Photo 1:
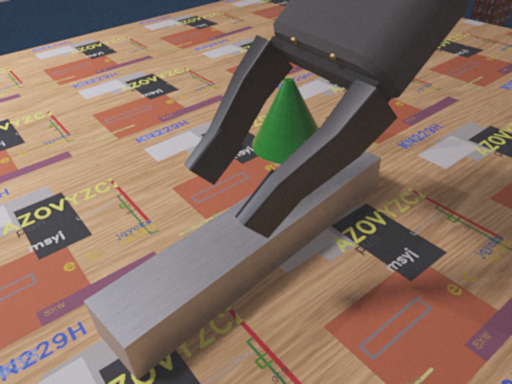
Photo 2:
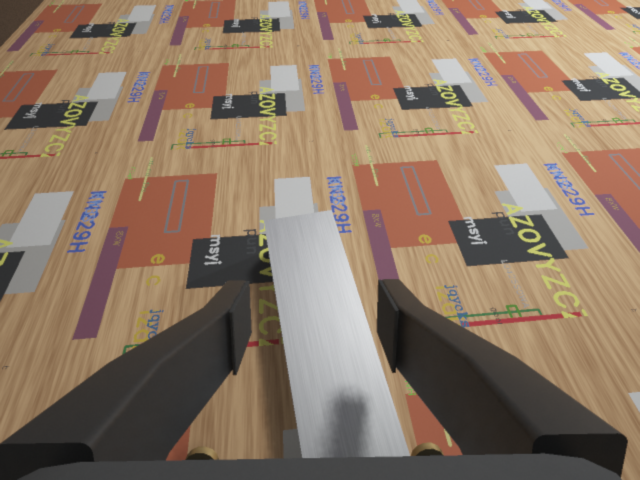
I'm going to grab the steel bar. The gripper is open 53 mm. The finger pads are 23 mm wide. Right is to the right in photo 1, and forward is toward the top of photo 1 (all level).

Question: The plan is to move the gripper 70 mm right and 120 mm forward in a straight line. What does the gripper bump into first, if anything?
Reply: Nothing
